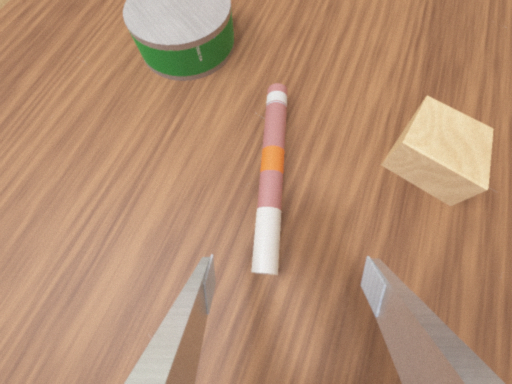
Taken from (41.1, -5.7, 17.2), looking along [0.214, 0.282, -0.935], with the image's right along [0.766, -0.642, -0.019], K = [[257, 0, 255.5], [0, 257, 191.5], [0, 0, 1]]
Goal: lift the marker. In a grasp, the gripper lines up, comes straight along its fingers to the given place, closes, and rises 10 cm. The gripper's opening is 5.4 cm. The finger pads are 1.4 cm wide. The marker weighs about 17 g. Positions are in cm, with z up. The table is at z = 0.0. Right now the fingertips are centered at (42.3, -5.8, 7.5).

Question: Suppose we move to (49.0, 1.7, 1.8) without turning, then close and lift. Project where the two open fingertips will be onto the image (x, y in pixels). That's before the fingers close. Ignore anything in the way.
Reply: (241, 127) and (317, 127)

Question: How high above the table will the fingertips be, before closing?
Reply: 1.8 cm

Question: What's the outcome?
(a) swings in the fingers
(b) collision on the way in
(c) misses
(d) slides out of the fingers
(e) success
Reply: d

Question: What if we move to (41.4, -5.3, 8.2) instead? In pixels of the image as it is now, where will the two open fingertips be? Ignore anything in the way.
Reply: (181, 274) and (342, 276)
